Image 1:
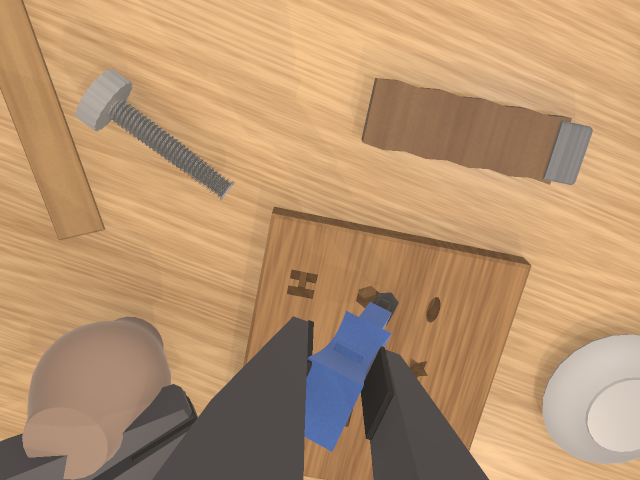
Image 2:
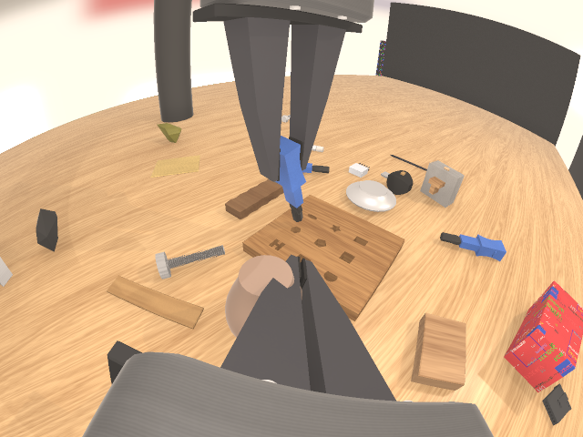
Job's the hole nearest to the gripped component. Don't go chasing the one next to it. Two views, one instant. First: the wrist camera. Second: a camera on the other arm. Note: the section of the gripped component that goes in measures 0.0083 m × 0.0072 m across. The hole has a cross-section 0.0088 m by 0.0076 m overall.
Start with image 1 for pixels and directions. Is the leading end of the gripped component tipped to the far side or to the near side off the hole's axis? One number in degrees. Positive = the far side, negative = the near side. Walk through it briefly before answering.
Leading end at (386, 302)
50 mm back along its center line: (347, 362)
If it were straight, that would be at (406, 380)
The difference has a component of 24.4 px to the near side
At about 3.5 px/mm, that's 24.4 / 3.5 = 7.0 mm
Its rear end leans asin(7.0 / 50) = 8° that way, so its leading end points to the far side
So: +8
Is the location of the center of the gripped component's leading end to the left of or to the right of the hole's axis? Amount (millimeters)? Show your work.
Leading end at (386, 302), hole at (368, 297)
Gap along the axis ≈ 7.2 mm
Pushed straight in, it lands at (384, 294)
Its miss has a component of 16.7 px right
Scale that way ≈ 2.89 px/mm
Offset = 16.7 / 2.89 = 5.8 mm
So: 5.8 mm right
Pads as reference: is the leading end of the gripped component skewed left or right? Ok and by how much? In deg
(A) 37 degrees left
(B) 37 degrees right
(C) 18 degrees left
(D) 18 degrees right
D
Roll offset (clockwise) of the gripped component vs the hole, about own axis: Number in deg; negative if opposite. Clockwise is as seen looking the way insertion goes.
+9
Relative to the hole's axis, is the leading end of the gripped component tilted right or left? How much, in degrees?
16 degrees right
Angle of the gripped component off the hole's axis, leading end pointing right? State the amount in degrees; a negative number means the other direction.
+16
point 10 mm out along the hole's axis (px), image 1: (370, 308)
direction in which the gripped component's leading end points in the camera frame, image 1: [0.30, -0.22, 0.93]
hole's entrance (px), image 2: (295, 229)
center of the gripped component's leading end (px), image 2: (298, 218)
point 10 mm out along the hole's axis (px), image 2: (296, 220)
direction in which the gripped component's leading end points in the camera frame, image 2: [0.15, 0.61, 0.77]
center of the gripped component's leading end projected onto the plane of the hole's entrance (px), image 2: (297, 225)
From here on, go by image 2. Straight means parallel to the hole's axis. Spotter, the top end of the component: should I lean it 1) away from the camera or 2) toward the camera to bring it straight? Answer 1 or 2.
1
